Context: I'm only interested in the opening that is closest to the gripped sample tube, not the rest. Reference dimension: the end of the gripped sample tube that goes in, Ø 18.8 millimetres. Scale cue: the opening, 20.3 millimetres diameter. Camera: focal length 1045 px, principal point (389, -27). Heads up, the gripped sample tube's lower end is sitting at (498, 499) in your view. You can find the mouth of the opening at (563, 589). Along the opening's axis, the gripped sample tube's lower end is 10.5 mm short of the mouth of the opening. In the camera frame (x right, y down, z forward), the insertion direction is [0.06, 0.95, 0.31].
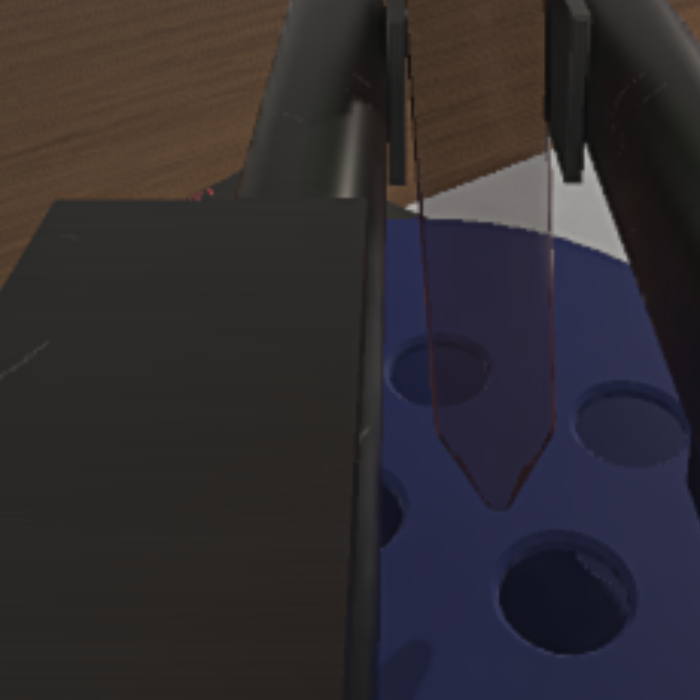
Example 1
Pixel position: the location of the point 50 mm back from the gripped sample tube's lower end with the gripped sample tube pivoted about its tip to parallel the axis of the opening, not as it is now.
(487, 226)
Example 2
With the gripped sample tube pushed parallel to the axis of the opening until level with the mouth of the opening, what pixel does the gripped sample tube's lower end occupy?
(500, 550)
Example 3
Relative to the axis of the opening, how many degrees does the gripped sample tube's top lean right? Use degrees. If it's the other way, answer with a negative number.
0
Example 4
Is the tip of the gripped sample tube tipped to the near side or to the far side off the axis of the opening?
far side
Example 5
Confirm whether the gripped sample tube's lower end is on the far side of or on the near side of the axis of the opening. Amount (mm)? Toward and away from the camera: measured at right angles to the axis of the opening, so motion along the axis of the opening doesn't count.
far side, 6.8 mm
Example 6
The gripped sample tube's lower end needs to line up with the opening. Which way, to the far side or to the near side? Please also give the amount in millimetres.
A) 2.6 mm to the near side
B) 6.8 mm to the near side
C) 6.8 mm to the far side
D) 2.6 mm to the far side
B
